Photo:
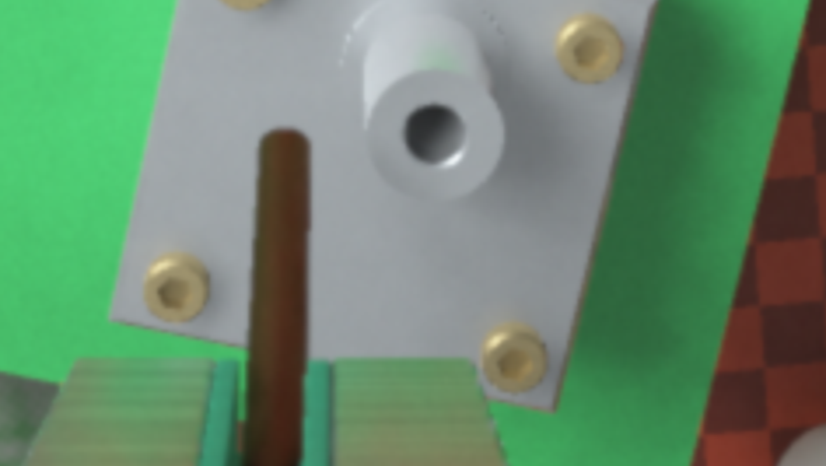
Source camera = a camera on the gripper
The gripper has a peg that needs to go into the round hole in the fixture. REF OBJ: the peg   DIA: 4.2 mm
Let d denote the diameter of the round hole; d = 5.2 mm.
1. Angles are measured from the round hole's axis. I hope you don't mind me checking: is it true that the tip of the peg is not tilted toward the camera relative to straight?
No
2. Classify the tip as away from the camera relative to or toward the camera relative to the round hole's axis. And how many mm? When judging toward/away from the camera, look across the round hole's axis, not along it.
Toward, 1.4 mm
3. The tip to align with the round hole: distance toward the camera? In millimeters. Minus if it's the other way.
-1.4
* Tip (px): (284, 148)
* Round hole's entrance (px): (435, 135)
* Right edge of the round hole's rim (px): (466, 134)
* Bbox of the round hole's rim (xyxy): [403, 105, 466, 165]
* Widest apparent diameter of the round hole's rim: 63 px
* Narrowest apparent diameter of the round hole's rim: 60 px
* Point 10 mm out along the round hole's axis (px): (443, 196)
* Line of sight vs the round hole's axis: 26°
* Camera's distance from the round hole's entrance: 13.4 cm
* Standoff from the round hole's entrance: 4.2 mm
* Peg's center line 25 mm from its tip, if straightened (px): (271, 333)
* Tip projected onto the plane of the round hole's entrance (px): (286, 124)
